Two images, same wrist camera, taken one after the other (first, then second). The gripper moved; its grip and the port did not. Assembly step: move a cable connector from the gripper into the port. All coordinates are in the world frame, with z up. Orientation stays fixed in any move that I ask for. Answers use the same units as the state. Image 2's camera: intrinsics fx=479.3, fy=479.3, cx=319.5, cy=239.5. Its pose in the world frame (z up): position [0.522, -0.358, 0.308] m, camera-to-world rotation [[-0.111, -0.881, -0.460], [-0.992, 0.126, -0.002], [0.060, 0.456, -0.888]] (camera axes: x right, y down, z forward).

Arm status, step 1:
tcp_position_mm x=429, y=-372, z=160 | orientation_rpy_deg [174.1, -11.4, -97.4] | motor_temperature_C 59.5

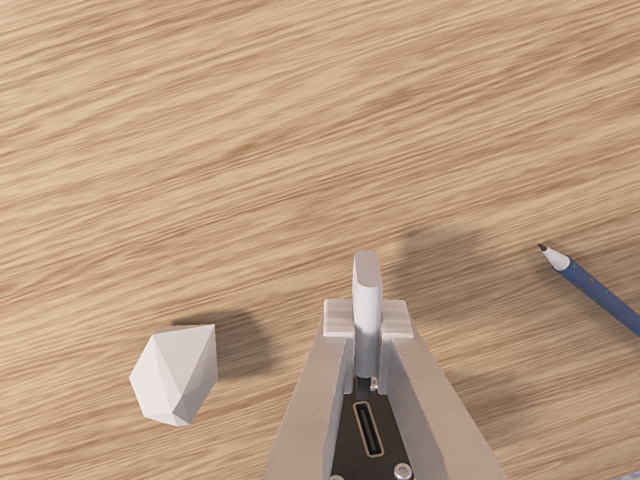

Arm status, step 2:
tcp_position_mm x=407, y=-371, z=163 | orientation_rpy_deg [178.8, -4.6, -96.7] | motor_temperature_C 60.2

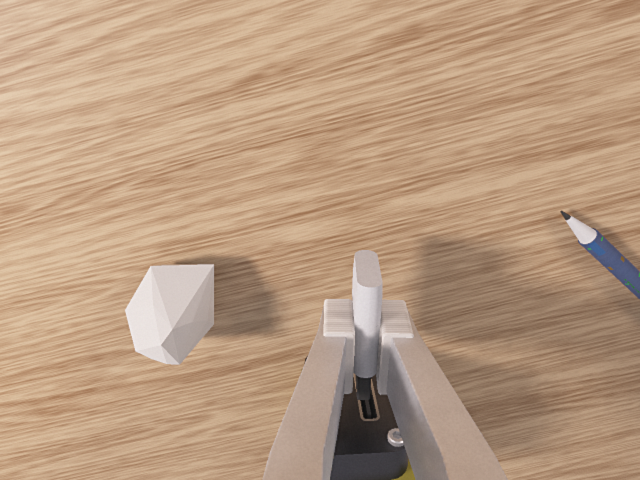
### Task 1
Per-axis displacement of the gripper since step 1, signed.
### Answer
x=-22, y=1, z=3
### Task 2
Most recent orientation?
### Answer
[178.8, -4.6, -96.7]
